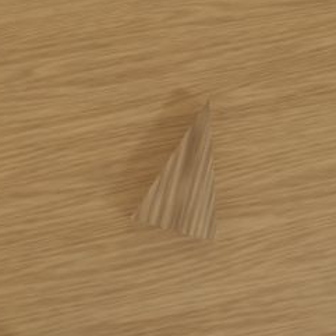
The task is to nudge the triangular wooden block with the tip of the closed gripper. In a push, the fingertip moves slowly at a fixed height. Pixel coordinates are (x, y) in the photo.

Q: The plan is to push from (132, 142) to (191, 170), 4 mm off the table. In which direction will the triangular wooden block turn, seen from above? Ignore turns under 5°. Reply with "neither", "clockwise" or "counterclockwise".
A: clockwise
